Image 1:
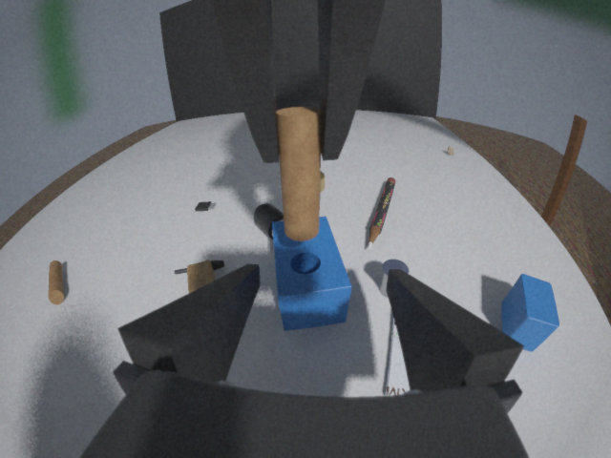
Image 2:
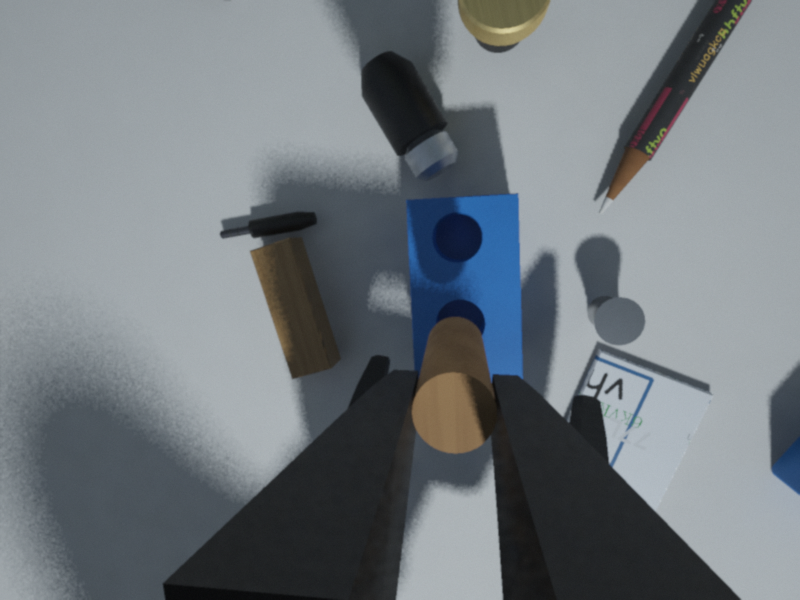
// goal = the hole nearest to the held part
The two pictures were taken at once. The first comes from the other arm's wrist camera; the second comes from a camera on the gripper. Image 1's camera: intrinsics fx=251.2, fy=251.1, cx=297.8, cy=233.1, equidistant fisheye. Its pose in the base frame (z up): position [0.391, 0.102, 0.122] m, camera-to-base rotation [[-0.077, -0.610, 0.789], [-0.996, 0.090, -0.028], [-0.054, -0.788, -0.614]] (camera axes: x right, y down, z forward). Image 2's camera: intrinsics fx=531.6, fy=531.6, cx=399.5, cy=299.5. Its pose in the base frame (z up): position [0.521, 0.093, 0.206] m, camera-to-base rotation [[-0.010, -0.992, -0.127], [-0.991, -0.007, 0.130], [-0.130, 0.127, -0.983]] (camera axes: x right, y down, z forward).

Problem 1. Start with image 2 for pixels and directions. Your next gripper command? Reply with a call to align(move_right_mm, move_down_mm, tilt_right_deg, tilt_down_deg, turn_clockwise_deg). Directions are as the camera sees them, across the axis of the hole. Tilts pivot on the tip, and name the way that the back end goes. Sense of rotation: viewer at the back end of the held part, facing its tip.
align(1.1, -1.9, -1, -2, 0)
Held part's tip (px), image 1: (301, 229)
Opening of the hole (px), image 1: (305, 262)
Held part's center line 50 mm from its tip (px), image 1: (299, 127)
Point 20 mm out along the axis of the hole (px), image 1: (304, 234)
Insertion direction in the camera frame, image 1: [0.05, 0.79, 0.61]
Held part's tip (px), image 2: (455, 344)
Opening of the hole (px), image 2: (460, 323)
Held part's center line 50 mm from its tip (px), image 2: (454, 402)
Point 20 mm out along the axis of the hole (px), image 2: (459, 335)
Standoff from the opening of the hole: 2.44 cm
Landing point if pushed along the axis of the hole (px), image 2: (457, 329)
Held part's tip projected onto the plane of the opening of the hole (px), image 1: (303, 265)
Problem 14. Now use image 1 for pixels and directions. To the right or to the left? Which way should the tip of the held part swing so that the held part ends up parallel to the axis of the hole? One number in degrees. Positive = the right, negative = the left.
1
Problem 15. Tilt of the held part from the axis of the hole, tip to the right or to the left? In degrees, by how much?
Left, 1°
